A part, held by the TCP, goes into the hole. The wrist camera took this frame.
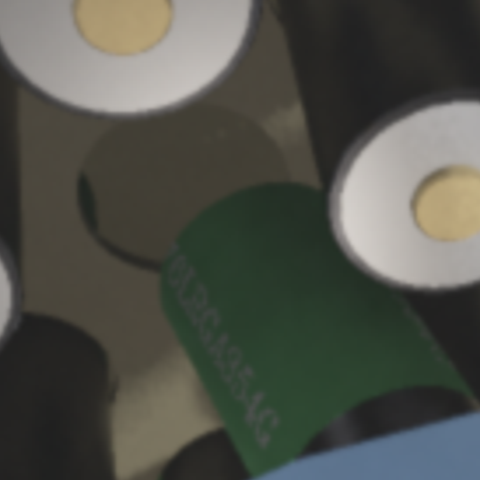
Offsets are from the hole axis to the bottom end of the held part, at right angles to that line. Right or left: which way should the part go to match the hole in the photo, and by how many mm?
Left, 5.3 mm
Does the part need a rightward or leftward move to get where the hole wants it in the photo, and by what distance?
Leftward, 5.3 mm
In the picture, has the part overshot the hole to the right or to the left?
It has overshot to the right.
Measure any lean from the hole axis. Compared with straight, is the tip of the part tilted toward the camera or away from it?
The tip is tilted 2° toward the camera.
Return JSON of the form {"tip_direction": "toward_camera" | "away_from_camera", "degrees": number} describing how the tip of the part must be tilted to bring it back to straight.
{"tip_direction": "away_from_camera", "degrees": 2}
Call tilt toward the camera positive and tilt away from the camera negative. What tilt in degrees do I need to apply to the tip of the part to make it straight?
-2°
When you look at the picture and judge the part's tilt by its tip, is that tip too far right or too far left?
The tip is too far left.
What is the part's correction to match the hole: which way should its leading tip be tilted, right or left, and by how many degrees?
Right, 15 degrees
